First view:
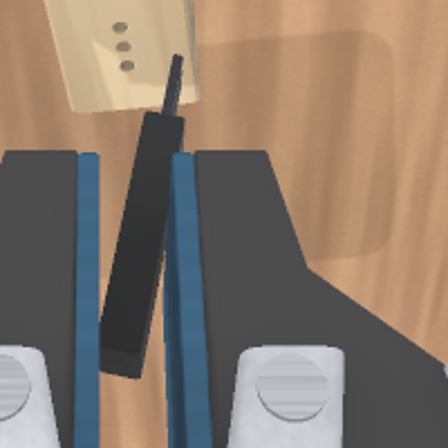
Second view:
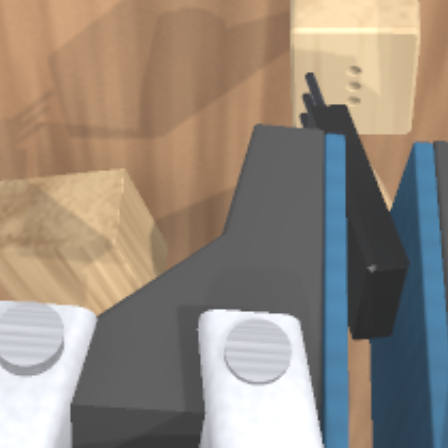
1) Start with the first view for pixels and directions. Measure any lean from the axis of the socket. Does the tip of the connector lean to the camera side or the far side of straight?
It leans to the camera side, by 15°.
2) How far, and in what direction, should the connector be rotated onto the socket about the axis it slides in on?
8 degrees counterclockwise
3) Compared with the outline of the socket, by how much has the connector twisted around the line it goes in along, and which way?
Clockwise, 8°.
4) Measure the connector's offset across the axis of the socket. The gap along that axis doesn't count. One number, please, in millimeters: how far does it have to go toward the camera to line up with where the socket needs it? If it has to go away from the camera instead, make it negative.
+0.9 mm
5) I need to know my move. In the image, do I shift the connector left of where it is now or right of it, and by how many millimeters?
Left of it, 4.8 mm
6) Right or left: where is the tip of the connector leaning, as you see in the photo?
right
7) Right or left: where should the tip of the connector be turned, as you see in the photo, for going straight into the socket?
left
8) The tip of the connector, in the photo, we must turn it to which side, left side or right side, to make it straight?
left
